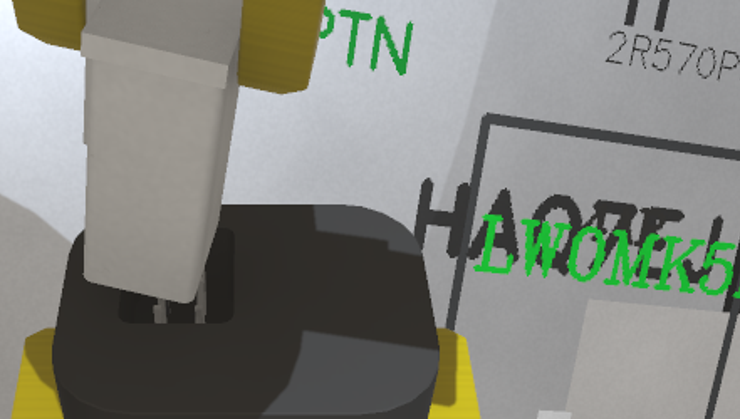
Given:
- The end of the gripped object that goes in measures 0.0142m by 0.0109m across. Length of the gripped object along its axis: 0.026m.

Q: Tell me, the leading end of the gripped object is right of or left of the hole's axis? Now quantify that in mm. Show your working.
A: Tip at (153, 248), hole at (178, 273)
Gap along the axis ≈ 3.4 mm
Pushed straight in, it lands at (155, 274)
Its miss has a component of 22.8 px left
Scale that way ≈ 9.74 px/mm
Offset = 22.8 / 9.74 = 2.3 mm
=> left, 2.3 mm

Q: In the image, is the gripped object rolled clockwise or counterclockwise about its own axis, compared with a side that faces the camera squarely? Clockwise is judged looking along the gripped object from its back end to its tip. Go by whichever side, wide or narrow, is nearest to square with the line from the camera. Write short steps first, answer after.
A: Across its tip, its midline runs from (100, 236) to (206, 261)
Square to the camera, that would run from (98, 242) to (207, 255)
So it's rolled about 10° clockwise
=> clockwise

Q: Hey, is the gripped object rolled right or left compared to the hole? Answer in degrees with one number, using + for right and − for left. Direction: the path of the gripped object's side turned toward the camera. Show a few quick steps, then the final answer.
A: Across its tip, its midline runs from (100, 236) to (206, 261)
Matched to the hole, that would run from (98, 242) to (207, 254)
So it's rolled about 10° left
=> -10
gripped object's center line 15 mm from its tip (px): (166, 119)
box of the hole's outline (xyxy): [116, 227, 234, 323]
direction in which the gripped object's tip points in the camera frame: [-0.14, 0.65, 0.74]
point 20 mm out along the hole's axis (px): (166, 101)
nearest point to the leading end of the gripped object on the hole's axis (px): (176, 247)
